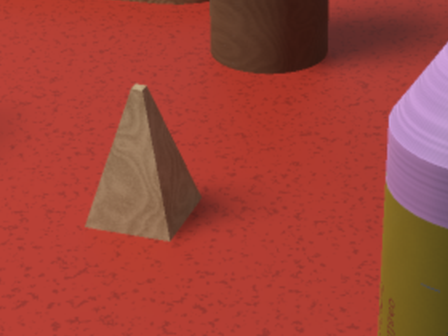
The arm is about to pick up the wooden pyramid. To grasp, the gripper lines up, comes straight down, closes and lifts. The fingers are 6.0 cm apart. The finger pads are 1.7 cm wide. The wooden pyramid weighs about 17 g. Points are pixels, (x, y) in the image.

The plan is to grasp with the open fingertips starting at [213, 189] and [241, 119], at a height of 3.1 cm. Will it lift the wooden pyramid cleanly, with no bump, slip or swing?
No
